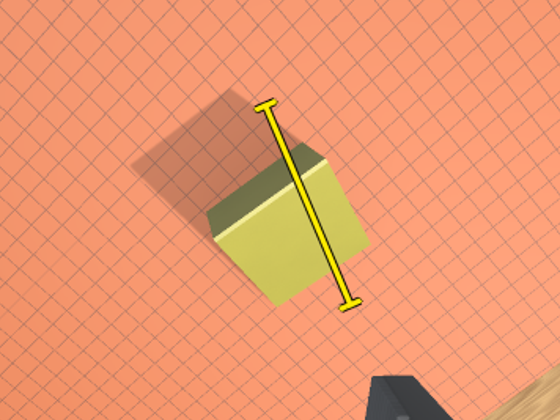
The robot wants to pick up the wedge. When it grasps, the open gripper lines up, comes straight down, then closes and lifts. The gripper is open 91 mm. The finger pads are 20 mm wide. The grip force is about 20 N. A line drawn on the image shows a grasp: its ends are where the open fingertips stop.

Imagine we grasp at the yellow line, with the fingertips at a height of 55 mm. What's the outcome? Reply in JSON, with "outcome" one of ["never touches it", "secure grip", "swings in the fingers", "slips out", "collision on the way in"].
{"outcome": "never touches it"}
